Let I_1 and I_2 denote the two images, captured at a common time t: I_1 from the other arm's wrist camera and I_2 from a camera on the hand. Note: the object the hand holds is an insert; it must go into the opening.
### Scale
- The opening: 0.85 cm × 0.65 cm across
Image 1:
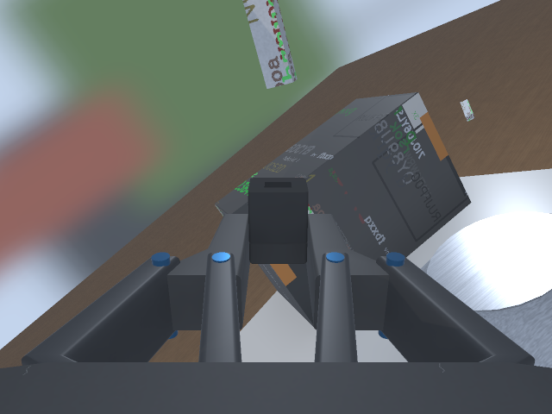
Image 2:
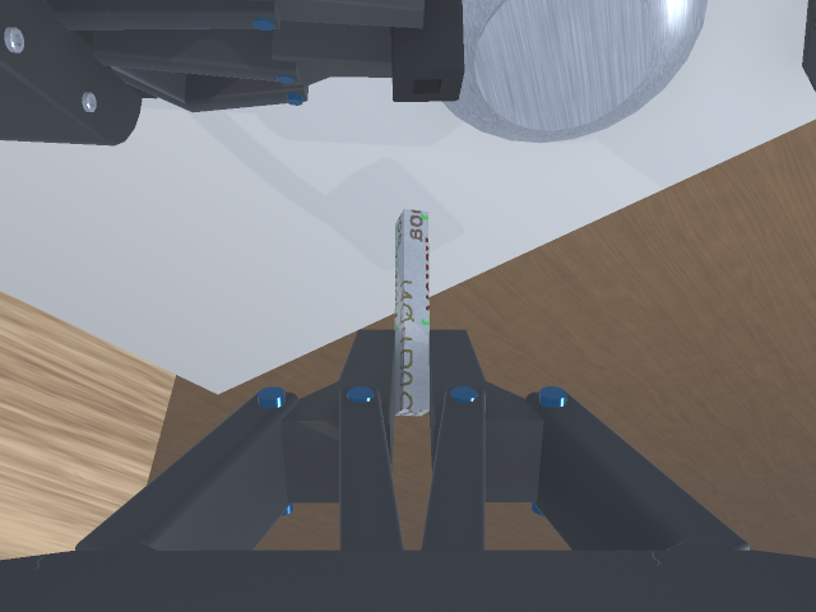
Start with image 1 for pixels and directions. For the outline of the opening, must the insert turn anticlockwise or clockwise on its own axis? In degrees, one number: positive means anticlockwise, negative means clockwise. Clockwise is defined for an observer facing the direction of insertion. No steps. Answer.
16

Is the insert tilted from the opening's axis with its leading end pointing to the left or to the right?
Right

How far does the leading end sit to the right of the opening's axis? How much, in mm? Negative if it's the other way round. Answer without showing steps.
1.2

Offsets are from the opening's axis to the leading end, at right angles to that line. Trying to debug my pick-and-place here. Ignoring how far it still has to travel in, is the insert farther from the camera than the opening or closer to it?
Closer

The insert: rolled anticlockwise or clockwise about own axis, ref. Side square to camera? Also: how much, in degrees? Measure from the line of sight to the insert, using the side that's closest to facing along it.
16° clockwise

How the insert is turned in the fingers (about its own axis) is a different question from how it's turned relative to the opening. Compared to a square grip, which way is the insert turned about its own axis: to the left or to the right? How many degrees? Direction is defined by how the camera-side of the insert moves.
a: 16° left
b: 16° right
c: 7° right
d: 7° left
a

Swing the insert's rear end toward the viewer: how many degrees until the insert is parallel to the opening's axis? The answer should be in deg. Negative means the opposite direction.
-2

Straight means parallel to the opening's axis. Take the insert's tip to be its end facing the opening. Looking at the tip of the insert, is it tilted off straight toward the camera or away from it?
Away

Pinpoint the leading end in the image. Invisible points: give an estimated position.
[282, 84]

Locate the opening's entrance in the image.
[278, 184]

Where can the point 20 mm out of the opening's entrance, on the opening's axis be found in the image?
[278, 120]

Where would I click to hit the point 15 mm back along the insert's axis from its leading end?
[267, 29]

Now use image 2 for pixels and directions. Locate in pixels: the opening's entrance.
[427, 86]

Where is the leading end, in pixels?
[411, 217]

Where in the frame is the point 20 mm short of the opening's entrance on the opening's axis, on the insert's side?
[429, 169]

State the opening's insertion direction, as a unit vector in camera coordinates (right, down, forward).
[-0.03, -1.00, 0.07]

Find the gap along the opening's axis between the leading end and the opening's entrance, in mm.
31.0

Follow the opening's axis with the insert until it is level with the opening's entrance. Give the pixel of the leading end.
[408, 89]

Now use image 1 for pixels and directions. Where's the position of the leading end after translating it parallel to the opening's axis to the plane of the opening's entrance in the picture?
[282, 188]
